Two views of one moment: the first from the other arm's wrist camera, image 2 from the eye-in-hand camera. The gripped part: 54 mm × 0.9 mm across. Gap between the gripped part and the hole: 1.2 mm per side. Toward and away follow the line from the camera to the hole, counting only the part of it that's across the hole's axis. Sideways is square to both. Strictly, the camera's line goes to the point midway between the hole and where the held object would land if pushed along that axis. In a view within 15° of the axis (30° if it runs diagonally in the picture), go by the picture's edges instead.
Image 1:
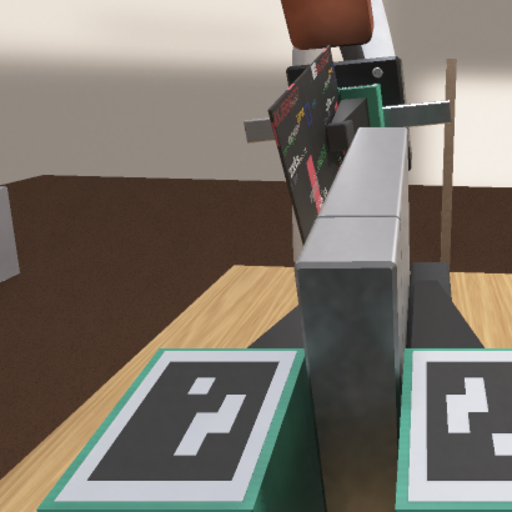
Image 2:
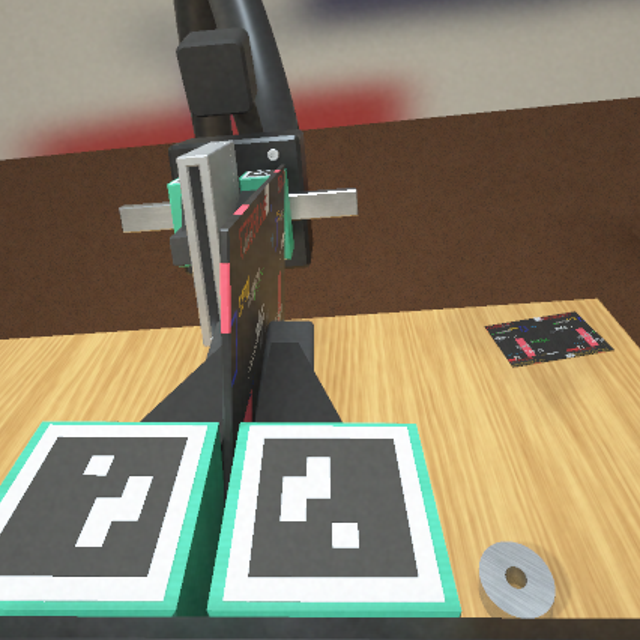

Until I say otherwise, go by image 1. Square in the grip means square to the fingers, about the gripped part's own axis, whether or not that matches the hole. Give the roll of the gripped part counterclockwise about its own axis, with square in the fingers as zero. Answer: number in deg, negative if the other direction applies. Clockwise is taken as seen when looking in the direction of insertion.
0
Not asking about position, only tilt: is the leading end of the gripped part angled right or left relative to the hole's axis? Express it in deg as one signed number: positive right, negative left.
+3
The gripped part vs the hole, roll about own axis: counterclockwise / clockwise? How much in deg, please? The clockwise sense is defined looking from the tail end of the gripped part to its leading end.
clockwise, 5°
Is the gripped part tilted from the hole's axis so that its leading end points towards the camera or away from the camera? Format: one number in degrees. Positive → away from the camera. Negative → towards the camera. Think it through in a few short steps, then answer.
Leading end at (293, 205)
50 mm back along its center line: (326, 134)
If it were straight, that would be at (330, 144)
The difference has a component of 7.8 px towards the camera
At about 2.45 px/mm, that's 7.8 / 2.45 = 3.2 mm
Its tail end leans asin(3.2 / 50) = 4° that way, so its leading end points away from the camera
Answer: +4
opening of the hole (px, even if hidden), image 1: (387, 263)
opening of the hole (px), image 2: (205, 255)
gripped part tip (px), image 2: (283, 265)
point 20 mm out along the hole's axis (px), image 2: (188, 278)
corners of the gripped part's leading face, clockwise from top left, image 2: (281, 169), (284, 169), (284, 356), (281, 356)
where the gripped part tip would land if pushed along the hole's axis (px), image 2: (288, 240)
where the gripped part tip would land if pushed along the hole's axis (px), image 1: (264, 253)
